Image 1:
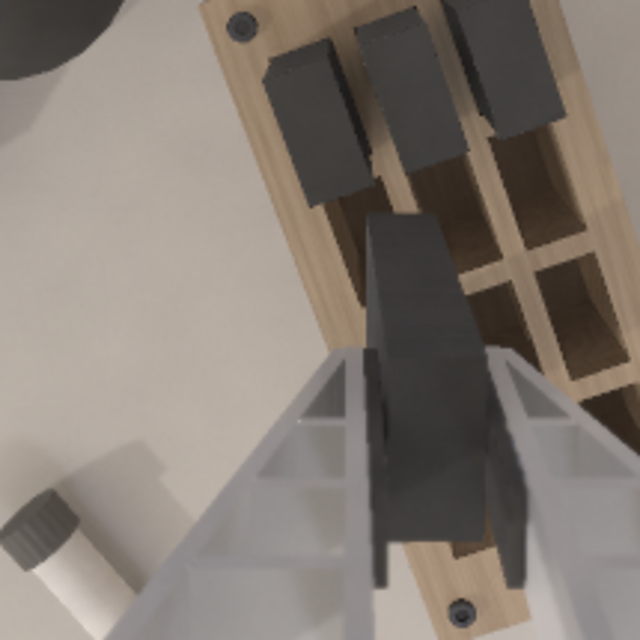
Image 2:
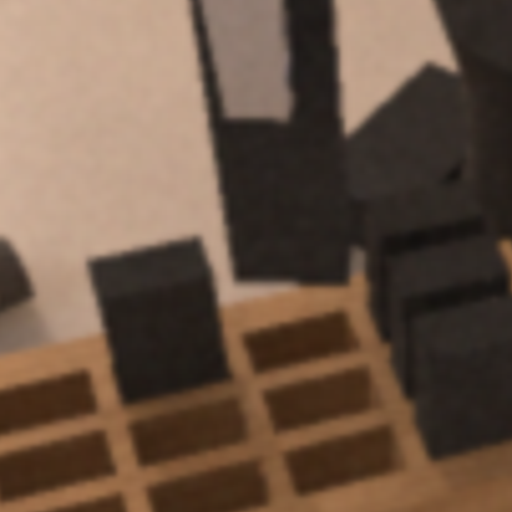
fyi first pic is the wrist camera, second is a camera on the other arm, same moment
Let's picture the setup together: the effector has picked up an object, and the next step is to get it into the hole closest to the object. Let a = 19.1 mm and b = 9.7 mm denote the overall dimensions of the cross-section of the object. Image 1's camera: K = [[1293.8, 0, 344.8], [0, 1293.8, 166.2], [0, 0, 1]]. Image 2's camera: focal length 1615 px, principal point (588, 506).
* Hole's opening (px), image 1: (371, 242)
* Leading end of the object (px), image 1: (400, 277)
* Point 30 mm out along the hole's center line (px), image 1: (376, 296)
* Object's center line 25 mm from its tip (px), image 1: (411, 332)
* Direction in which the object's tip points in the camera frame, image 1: [-0.02, -0.19, 0.98]
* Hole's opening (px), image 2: (300, 341)
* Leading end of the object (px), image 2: (293, 264)
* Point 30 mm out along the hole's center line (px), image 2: (287, 219)
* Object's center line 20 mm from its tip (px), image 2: (283, 175)
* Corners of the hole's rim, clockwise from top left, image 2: (239, 333), (345, 308), (362, 349), (254, 375)
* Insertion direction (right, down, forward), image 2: [-0.07, 0.59, 0.81]
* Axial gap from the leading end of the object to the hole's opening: 23.3 mm
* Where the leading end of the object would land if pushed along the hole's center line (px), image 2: (303, 356)
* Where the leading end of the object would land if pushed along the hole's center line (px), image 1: (393, 238)

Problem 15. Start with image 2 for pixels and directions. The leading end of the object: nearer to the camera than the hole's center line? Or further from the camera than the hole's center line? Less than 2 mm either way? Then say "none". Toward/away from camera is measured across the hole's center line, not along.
Nearer

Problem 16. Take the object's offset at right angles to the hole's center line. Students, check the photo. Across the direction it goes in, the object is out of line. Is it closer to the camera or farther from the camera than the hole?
Closer

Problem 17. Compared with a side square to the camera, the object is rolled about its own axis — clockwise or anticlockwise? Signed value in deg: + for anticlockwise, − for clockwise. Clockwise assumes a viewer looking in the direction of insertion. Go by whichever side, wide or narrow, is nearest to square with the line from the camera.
-9.1

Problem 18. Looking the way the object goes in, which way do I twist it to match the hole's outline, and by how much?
Counterclockwise, 19.8°

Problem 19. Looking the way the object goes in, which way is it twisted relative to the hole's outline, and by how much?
Clockwise, 19.8°

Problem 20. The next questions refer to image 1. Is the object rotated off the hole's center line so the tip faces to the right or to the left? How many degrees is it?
0.7 deg left

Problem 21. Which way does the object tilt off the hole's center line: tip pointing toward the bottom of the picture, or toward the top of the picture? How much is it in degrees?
0.1 deg up
